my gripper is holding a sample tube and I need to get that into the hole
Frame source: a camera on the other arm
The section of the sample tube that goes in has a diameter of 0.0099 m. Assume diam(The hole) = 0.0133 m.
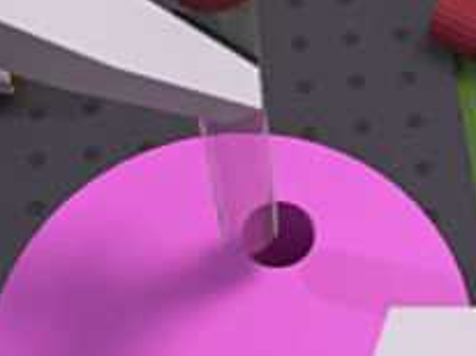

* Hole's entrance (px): [278, 234]
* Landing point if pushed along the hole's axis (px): [253, 250]
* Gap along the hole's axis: 0.83 cm
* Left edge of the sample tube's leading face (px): [223, 235]
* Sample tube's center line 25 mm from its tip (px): [236, 145]
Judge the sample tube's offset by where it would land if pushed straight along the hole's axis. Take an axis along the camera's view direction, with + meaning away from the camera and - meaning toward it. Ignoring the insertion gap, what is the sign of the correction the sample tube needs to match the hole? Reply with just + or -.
+
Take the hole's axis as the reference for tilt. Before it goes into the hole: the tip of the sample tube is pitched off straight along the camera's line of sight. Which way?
Toward the lens
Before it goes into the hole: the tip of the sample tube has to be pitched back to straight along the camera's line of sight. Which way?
Away from the lens
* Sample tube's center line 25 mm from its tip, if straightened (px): [233, 158]
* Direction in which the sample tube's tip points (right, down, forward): [-0.04, 0.53, 0.85]
